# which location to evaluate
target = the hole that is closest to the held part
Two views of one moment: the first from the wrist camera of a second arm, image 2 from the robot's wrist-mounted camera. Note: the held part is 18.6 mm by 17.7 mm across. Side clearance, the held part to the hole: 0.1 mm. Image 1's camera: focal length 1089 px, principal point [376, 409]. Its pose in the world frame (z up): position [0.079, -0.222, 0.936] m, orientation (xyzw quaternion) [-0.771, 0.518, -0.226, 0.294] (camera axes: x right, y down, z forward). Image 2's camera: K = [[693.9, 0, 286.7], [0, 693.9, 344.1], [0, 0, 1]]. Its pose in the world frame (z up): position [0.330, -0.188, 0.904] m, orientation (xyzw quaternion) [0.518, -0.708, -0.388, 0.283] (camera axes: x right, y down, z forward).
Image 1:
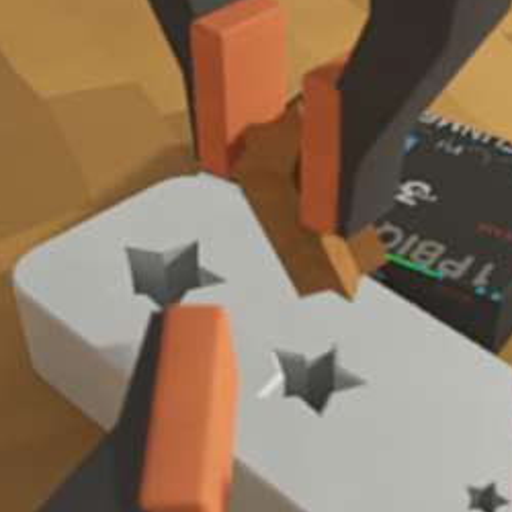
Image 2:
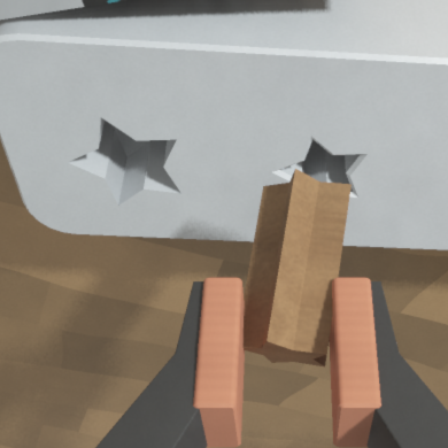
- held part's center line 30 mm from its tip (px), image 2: [288, 334]
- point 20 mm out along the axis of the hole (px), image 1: [310, 300]

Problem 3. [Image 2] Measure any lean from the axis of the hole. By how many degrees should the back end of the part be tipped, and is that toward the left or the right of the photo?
9.8°, toward the right.

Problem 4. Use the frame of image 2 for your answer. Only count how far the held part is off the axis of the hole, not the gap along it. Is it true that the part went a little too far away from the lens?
No

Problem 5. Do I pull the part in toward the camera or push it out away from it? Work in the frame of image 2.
Push it out away from the camera, 12.6 mm.
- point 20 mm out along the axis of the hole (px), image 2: [324, 240]
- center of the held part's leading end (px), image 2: [310, 192]
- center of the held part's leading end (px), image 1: [340, 269]
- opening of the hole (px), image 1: [310, 376]
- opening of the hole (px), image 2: [322, 174]

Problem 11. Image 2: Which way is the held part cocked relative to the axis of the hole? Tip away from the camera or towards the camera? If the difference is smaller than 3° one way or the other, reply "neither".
towards

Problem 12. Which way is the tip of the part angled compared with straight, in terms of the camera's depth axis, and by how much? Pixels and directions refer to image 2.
Toward the camera, 18.8°
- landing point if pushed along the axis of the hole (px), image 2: [309, 132]

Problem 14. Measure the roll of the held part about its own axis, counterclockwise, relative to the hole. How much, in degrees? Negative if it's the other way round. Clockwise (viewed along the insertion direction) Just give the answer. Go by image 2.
3.6

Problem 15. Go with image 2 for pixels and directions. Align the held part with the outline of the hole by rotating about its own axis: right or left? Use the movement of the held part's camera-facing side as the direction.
right
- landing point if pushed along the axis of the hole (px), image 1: [338, 337]
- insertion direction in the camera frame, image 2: [0.00, -0.84, 0.54]
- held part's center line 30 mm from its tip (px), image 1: [286, 157]

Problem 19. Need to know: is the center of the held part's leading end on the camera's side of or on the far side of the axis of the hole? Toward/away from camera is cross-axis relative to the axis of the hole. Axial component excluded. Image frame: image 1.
far side

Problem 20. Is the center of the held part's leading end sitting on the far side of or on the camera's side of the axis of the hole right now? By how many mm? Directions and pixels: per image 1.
far side, 11.6 mm
